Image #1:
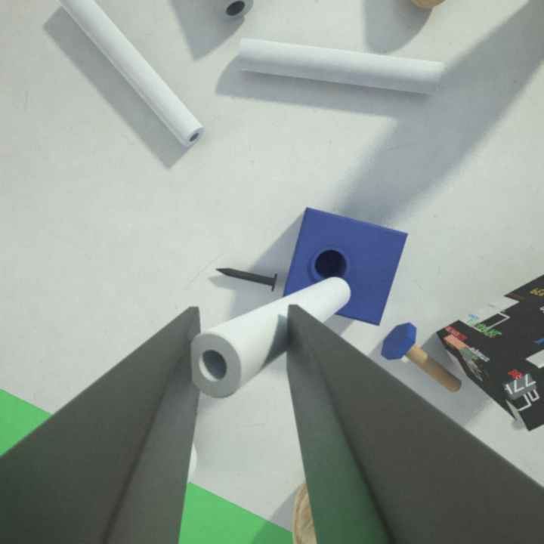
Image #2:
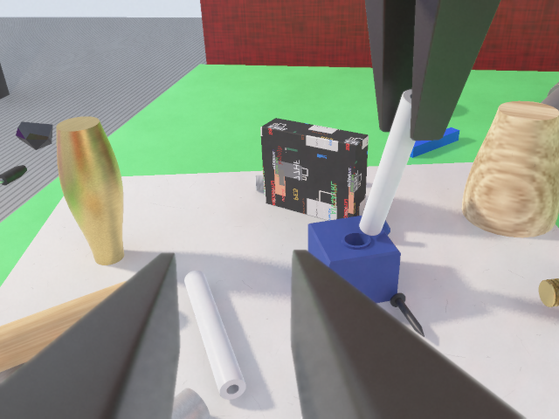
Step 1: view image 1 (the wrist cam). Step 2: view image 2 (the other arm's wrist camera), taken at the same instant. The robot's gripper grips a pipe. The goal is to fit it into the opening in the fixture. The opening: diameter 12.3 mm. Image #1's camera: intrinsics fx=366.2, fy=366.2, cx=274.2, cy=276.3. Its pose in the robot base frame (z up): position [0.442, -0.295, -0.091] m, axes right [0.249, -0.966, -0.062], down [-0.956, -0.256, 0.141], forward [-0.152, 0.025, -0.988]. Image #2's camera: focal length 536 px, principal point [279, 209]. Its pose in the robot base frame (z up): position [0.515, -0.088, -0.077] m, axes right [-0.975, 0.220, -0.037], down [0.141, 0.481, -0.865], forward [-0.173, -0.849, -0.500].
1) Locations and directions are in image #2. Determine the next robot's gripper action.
Swing the pipe's tail end 11° left and 17° to the far side, pivoting on its tip. Move the pipe 7 mm left and 7 mm to the near side. Then guide it straight in.
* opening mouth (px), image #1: [330, 265]
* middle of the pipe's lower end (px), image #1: [334, 292]
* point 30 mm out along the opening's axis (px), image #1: [339, 276]
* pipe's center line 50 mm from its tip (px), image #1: [286, 321]
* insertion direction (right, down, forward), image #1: [0.06, -0.14, 0.99]
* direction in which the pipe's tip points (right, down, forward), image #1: [0.40, -0.11, 0.91]
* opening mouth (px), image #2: [356, 239]
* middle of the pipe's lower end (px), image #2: [370, 226]
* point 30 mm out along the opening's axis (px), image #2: [358, 188]
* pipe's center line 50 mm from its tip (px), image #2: [395, 158]
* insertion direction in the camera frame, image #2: [0.04, 0.87, 0.50]
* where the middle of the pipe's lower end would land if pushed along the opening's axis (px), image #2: [370, 232]
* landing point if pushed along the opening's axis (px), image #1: [333, 290]
